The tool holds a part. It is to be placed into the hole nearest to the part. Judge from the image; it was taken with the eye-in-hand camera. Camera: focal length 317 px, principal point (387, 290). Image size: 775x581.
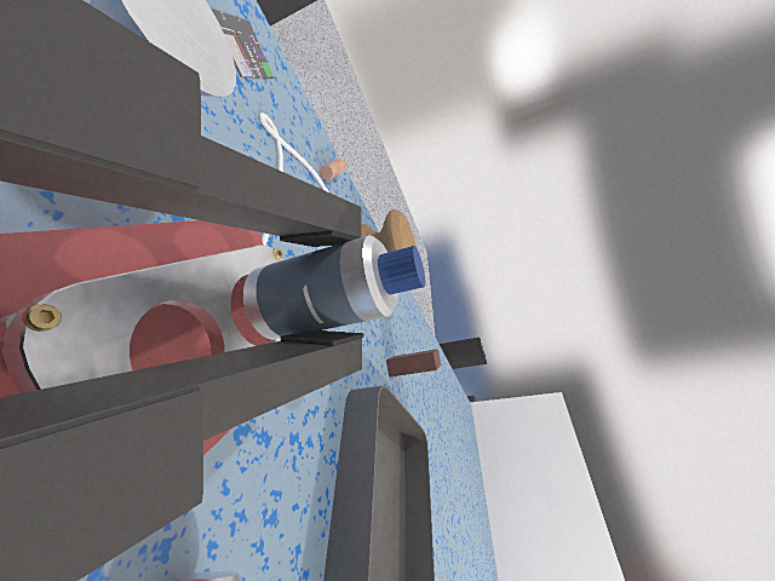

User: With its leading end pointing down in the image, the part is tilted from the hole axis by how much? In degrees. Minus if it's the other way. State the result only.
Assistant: 0

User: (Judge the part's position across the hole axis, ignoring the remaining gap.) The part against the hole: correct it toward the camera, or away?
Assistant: away

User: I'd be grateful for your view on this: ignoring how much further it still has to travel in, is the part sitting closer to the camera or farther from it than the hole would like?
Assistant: closer

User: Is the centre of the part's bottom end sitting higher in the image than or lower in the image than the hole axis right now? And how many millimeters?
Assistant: Higher, 1.6 mm

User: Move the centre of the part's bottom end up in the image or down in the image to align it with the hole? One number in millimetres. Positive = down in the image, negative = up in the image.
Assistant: +1.6

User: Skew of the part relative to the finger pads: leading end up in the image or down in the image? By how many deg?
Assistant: Down, 12 degrees

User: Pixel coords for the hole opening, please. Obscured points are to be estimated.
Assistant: (259, 309)

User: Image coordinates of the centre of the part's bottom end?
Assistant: (266, 303)

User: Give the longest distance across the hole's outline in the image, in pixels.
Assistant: 74 px

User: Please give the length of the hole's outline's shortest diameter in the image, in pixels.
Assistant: 50 px

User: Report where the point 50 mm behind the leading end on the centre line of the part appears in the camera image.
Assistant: (388, 274)

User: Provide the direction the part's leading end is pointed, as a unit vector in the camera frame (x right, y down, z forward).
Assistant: [-0.93, 0.22, 0.29]

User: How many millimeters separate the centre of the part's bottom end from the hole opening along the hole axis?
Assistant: 6.8 mm

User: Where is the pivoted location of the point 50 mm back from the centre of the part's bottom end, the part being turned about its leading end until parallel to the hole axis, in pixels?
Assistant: (388, 274)

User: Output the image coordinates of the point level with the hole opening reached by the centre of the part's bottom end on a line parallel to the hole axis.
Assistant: (252, 307)
